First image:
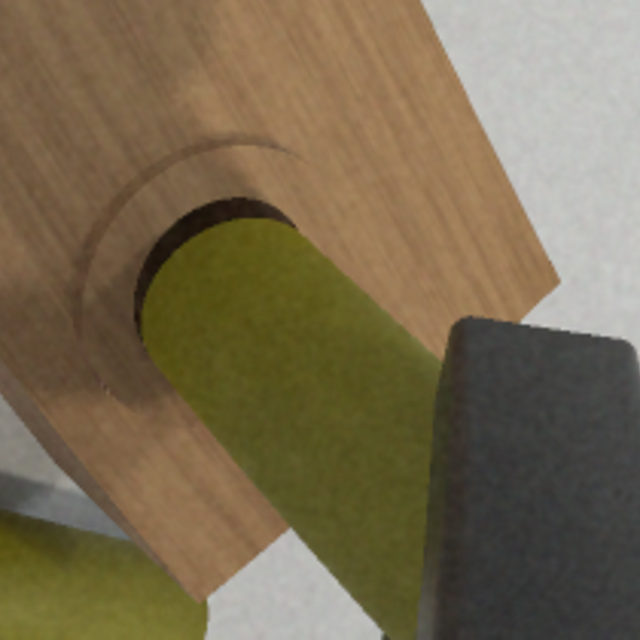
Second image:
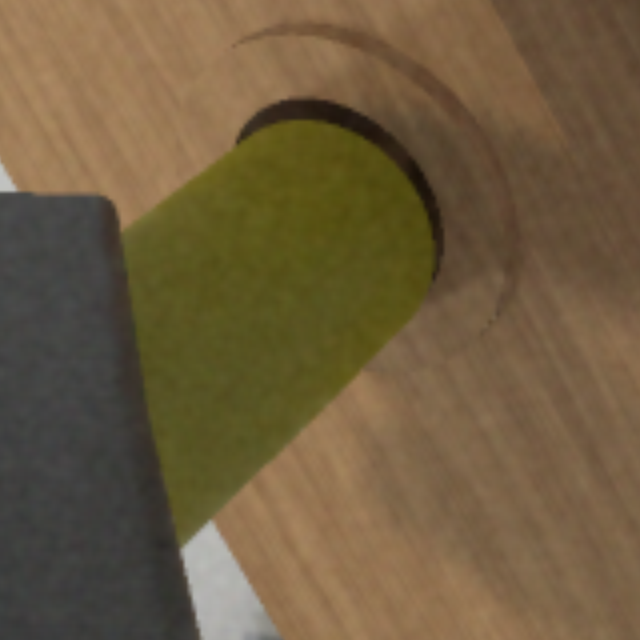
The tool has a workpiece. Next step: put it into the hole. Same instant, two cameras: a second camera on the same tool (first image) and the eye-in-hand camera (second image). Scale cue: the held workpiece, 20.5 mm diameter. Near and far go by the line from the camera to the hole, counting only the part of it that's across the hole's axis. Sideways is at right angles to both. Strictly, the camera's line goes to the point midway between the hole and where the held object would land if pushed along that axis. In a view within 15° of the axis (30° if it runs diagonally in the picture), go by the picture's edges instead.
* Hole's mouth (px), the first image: [223, 290]
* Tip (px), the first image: [234, 305]
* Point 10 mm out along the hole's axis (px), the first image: [275, 326]
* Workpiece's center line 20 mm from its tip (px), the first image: [330, 406]
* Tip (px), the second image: [321, 235]
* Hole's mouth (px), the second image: [334, 209]
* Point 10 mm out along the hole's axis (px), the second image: [270, 268]
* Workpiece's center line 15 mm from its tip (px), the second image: [234, 311]
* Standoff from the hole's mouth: 0.4 cm
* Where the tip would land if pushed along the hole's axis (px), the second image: [344, 213]
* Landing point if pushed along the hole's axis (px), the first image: [215, 291]
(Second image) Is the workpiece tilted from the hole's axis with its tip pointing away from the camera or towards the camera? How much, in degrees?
8.4 degrees away
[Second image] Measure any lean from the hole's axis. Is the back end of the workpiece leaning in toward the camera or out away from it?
toward
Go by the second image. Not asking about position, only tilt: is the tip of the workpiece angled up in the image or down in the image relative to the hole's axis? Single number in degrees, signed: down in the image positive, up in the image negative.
1.1
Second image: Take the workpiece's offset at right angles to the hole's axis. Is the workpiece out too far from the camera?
No
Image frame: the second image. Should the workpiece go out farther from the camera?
Yes
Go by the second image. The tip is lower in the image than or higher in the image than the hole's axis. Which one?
Lower
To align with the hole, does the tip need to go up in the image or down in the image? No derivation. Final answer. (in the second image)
Up
